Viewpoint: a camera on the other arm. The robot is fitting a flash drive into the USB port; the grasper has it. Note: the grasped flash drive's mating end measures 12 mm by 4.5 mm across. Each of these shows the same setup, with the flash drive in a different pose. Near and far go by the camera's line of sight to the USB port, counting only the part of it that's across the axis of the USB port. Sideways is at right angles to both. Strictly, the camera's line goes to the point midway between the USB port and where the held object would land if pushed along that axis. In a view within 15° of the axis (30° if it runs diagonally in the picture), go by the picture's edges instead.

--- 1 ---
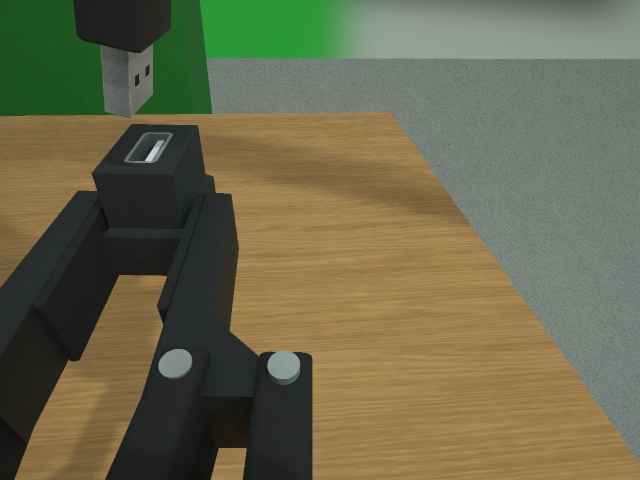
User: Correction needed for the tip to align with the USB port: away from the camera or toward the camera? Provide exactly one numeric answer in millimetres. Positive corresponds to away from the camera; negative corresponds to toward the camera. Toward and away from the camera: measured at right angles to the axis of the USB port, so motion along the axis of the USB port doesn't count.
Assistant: 6.3

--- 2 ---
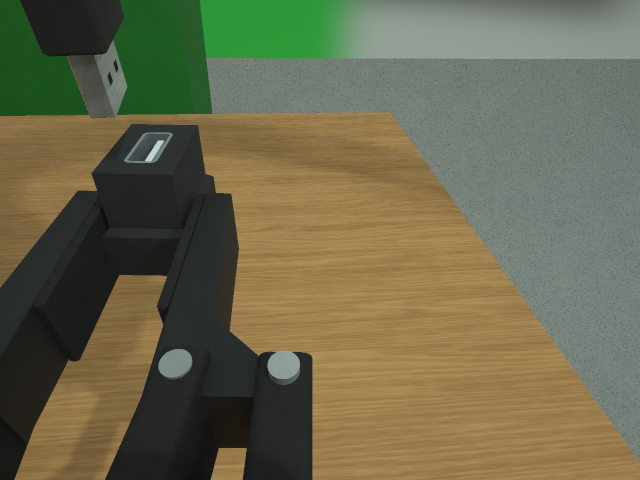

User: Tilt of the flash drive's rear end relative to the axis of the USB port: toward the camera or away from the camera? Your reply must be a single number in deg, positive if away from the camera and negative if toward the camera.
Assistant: -6.1

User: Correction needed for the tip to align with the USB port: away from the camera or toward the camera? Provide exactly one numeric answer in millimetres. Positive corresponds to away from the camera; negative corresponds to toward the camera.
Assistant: 2.3
